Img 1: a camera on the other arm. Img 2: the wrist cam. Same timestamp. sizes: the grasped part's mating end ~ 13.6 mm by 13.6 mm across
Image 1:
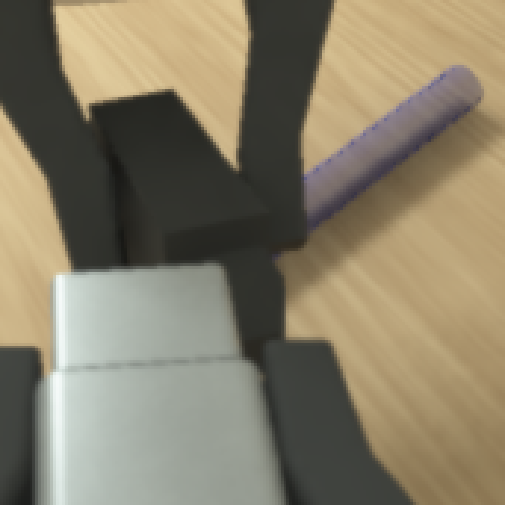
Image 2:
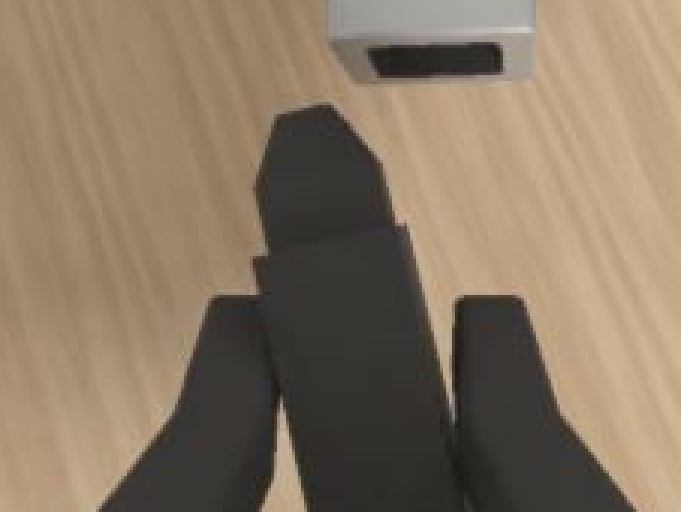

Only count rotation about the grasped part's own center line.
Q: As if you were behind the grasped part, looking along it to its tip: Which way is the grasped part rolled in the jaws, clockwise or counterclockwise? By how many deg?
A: 5° counterclockwise
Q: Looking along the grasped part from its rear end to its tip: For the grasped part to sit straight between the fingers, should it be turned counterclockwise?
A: No
